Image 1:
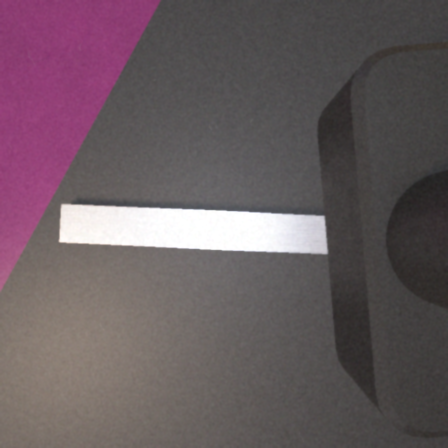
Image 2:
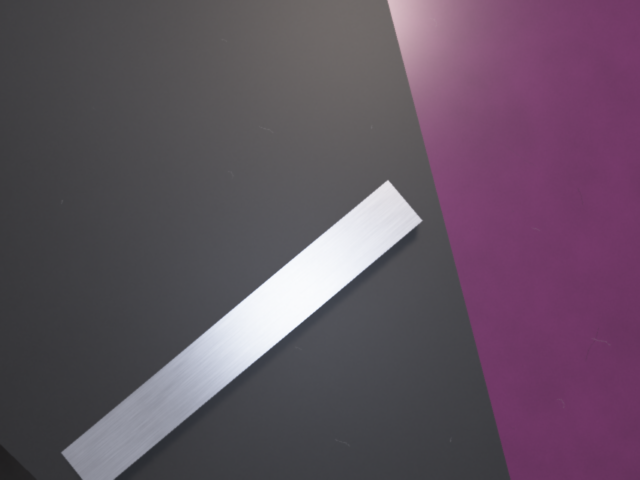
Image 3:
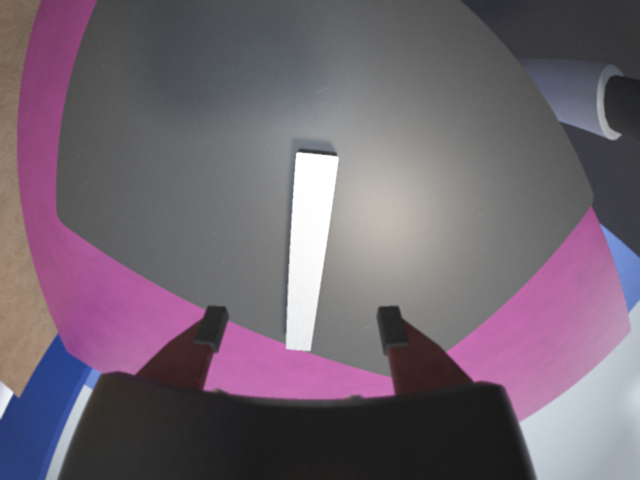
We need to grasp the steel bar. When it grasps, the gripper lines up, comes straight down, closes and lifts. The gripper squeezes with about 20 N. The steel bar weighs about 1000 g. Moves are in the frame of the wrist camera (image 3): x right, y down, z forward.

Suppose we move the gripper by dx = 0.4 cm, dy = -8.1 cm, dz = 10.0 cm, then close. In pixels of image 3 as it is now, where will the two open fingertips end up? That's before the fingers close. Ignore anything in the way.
[275, 178] and [354, 176]

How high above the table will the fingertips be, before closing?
0.8 cm

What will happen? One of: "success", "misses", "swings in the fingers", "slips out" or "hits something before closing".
swings in the fingers
